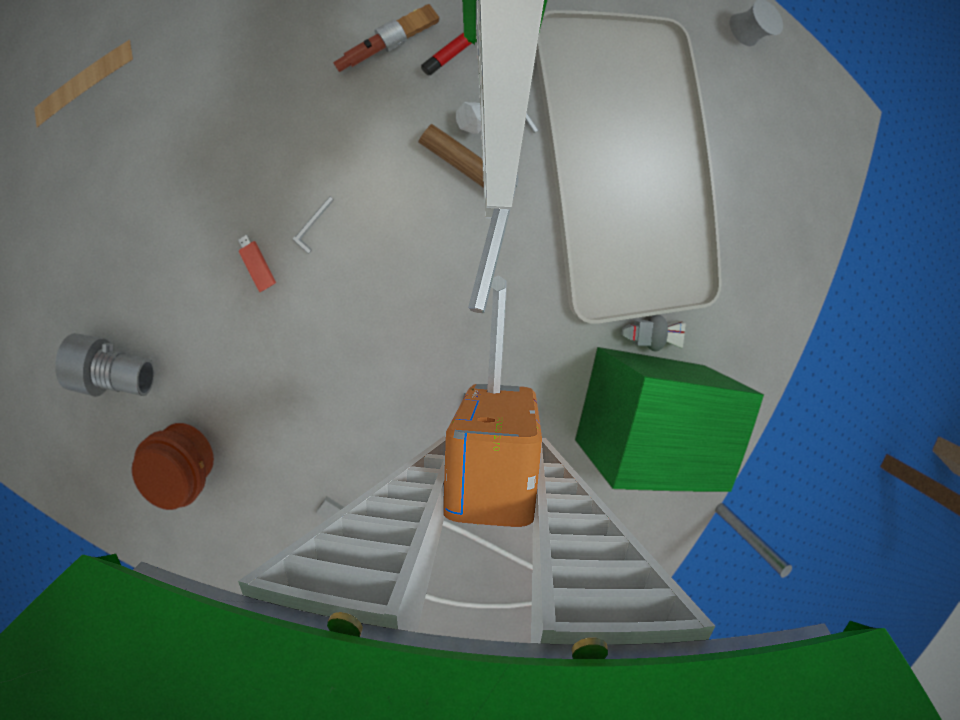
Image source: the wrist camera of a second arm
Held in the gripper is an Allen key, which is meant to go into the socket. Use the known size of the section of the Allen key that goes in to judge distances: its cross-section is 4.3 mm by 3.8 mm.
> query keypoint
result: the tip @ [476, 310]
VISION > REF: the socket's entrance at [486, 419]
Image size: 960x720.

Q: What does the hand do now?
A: Swing the Allen key's back end 11 degrees left and 17 degrees toward the camera, pivoting on its tip. Twist it 7 degrees counterclockwise, as seen from its back end. Shift the Allen key 3.8 mm right and 4.9 mm toward the camera. Then guide it straight in.
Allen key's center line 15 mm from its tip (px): [490, 254]
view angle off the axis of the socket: 74 degrees
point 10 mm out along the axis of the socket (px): [488, 379]
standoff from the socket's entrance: 25.6 mm
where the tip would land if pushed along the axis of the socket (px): [470, 413]
